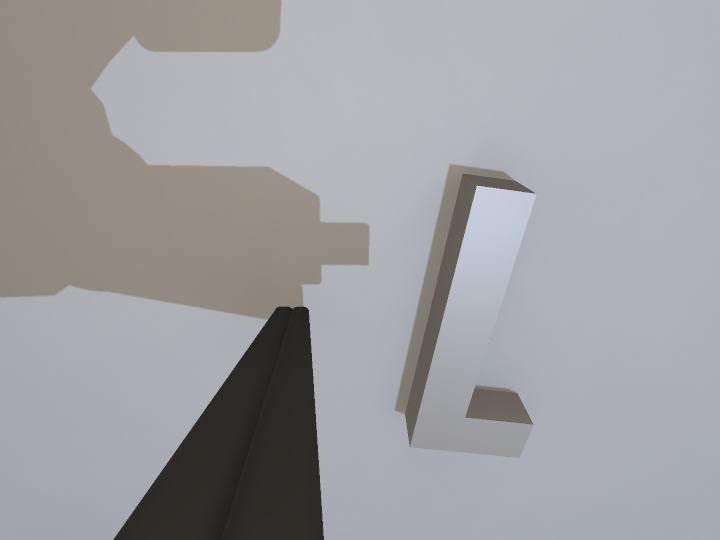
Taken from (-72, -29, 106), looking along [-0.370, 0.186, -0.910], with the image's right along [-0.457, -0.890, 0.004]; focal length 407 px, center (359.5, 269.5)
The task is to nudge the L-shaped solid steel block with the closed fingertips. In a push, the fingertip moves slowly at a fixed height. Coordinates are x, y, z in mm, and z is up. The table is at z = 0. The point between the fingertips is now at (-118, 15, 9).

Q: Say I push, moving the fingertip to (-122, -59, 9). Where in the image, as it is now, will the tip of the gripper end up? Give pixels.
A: (557, 221)

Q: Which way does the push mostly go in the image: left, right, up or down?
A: right

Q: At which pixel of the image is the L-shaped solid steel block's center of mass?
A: (464, 347)

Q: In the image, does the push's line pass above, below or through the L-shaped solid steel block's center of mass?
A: Above it

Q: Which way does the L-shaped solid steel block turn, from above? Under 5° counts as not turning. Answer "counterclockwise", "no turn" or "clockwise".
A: clockwise
